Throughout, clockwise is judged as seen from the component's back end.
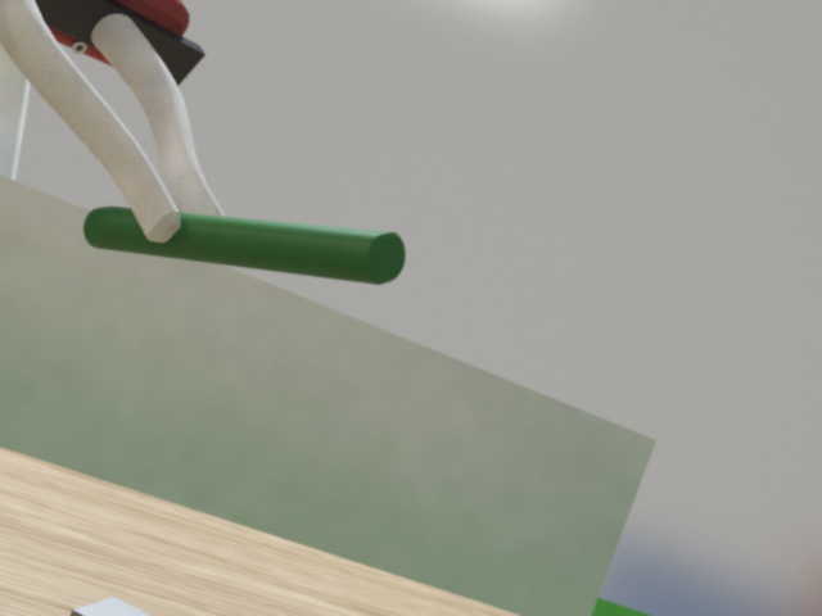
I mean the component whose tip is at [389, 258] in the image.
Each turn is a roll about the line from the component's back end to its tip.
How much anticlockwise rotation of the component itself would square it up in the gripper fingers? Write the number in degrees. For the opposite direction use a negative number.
18

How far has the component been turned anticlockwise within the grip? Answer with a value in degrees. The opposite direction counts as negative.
-18
